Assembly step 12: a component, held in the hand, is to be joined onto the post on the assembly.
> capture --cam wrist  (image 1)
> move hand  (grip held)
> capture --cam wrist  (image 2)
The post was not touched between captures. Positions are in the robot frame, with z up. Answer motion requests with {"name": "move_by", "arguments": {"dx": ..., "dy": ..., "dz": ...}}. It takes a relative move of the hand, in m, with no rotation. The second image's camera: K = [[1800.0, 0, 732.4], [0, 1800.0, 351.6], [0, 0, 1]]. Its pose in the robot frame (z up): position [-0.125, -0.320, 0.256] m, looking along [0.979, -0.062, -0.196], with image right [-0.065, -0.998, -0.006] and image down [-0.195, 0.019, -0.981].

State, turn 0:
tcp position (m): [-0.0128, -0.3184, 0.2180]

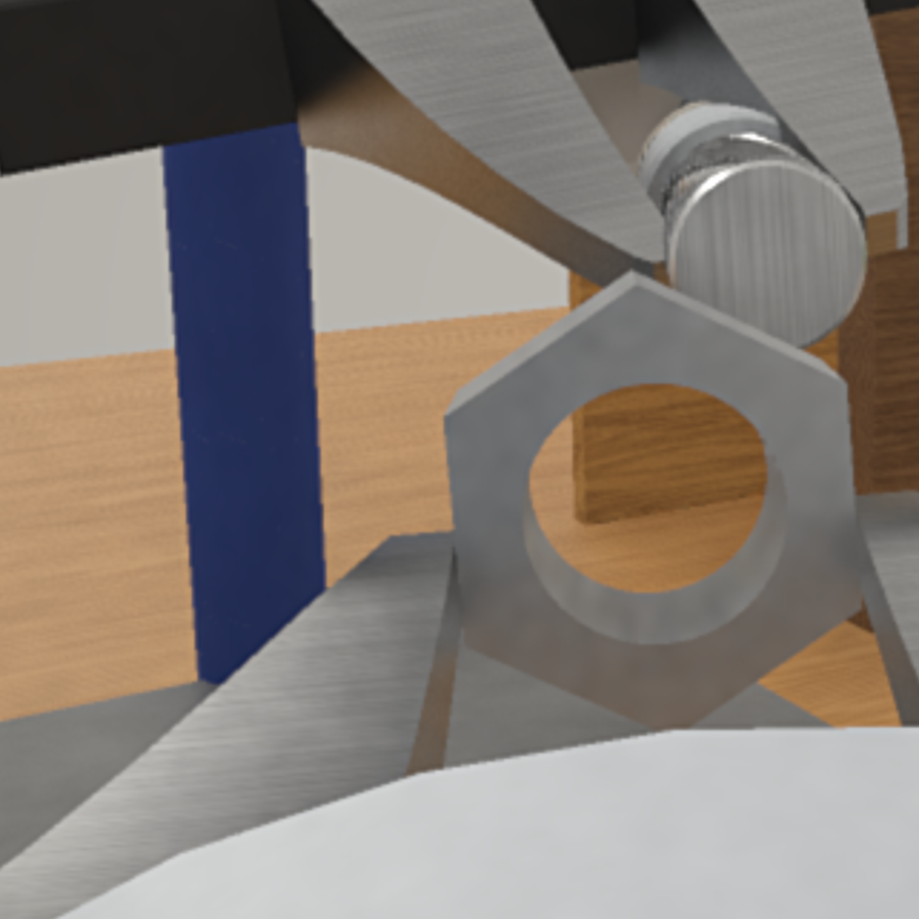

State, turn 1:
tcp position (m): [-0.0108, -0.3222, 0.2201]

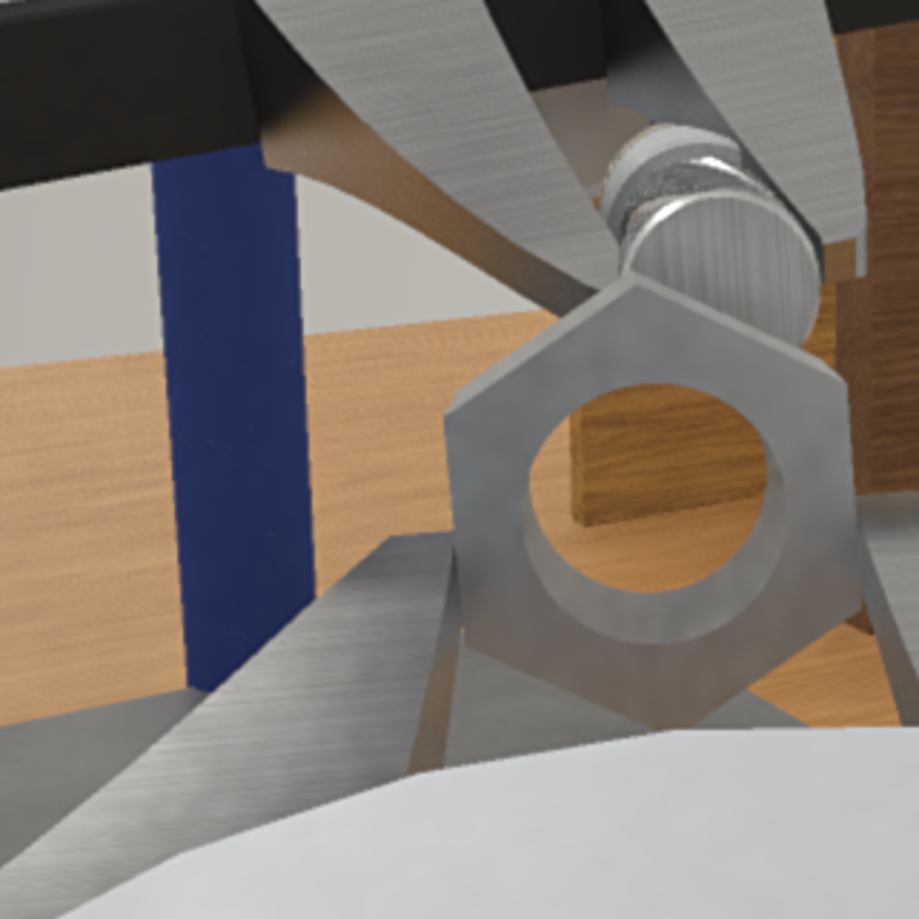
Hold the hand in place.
{"name": "move_by", "arguments": {"dx": 0.0000, "dy": 0.0000, "dz": 0.0000}}
